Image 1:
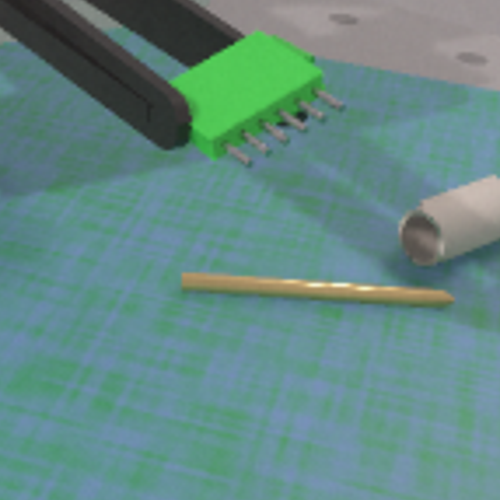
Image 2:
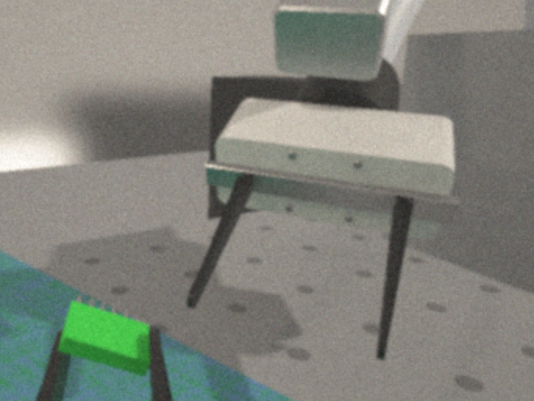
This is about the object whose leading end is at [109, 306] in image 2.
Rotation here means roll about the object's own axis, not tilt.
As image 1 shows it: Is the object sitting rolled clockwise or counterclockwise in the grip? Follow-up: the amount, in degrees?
21° counterclockwise
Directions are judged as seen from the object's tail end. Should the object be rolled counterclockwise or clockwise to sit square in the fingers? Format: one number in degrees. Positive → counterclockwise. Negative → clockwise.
21
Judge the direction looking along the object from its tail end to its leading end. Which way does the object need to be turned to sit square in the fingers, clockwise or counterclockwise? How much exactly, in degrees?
21° counterclockwise
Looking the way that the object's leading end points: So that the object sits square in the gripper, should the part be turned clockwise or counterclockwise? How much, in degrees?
21° counterclockwise
